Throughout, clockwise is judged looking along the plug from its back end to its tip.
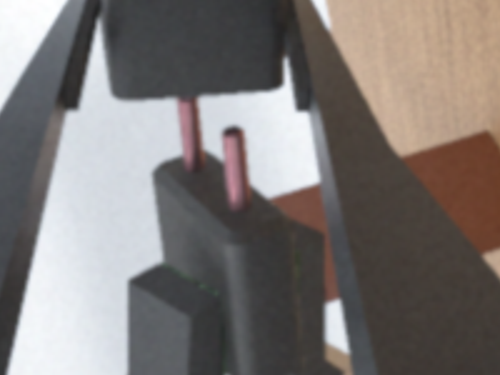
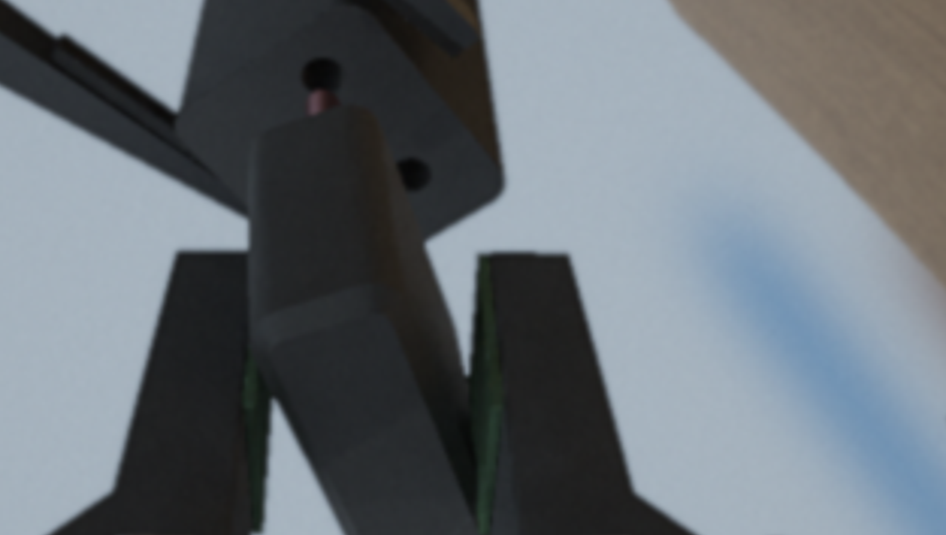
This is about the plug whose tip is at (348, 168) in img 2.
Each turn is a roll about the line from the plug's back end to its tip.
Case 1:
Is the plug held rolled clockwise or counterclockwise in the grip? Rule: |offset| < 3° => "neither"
Counterclockwise
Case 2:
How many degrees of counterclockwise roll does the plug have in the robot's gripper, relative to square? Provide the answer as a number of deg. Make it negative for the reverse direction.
+18.8
